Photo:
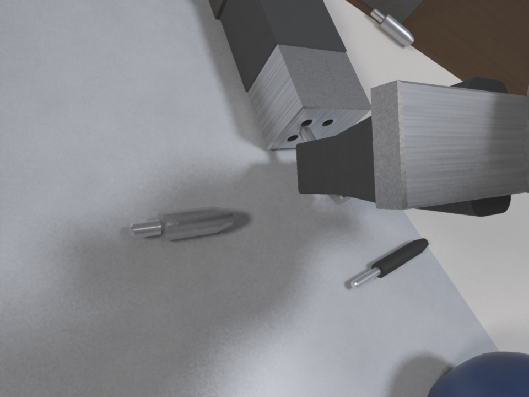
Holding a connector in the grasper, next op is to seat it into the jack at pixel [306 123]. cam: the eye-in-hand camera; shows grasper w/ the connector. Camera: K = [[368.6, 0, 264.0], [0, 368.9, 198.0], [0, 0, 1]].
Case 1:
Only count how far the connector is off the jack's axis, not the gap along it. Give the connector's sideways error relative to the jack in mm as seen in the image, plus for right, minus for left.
-2.2 mm
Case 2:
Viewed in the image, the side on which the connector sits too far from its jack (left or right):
Left
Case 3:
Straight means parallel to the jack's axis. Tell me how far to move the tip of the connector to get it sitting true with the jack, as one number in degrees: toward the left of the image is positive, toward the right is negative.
-7°
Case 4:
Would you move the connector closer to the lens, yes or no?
Yes
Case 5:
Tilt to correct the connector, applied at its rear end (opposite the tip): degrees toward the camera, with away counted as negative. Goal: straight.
-3°
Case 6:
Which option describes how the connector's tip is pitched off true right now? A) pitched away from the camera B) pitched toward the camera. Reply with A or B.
A
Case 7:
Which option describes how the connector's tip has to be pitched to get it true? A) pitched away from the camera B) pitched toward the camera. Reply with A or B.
B
